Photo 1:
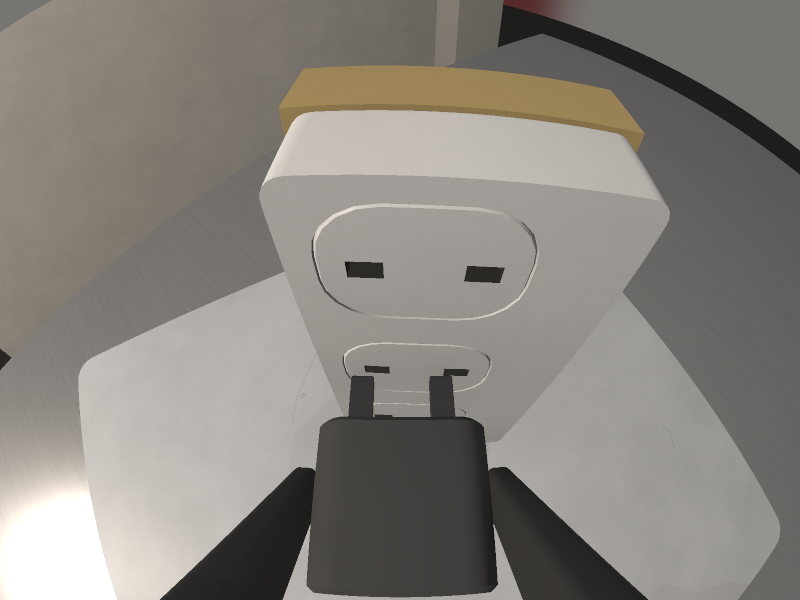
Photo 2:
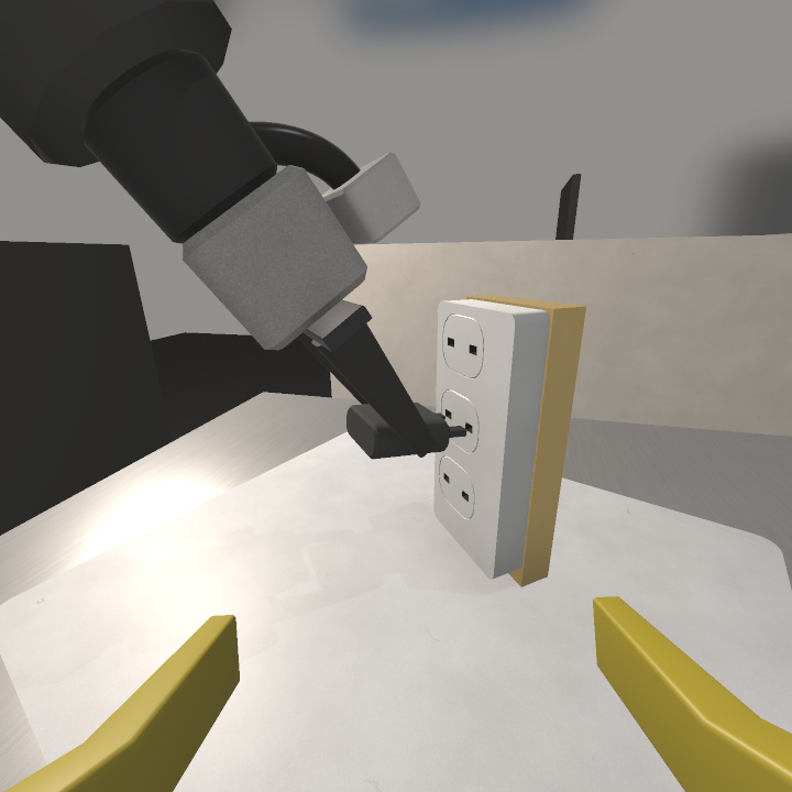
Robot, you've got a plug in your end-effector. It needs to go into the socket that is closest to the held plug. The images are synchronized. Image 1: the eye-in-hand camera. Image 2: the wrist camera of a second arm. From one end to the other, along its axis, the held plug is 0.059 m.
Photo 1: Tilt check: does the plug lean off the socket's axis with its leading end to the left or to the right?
left

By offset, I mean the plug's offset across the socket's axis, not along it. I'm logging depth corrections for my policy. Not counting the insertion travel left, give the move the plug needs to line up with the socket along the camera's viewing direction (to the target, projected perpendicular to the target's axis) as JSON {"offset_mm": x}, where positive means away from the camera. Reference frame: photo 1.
{"offset_mm": -3}

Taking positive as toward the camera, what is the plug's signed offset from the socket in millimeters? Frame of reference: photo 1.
-3 mm

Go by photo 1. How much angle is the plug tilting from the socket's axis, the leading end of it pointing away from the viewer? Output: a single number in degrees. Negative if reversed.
8

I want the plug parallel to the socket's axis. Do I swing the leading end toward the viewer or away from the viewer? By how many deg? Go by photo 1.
toward, 8 degrees

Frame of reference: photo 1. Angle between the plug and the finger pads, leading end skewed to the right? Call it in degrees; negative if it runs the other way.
0
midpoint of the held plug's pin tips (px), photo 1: (401, 378)
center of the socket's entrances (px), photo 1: (416, 371)
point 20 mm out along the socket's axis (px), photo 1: (414, 441)
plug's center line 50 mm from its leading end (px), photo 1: (402, 559)
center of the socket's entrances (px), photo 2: (458, 420)
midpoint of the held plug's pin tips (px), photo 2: (452, 424)
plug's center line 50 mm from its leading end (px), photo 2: (375, 429)
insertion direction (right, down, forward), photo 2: [0.92, -0.14, 0.37]
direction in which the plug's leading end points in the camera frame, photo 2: [0.89, -0.03, 0.45]
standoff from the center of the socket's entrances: 1 mm
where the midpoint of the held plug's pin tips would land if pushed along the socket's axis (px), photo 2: (454, 423)
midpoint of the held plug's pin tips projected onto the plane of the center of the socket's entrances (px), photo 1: (401, 375)

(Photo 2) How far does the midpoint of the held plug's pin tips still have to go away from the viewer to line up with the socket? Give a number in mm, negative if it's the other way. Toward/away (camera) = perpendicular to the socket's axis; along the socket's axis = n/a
-5

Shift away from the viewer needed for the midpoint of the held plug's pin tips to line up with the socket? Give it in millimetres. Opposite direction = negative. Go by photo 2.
-5
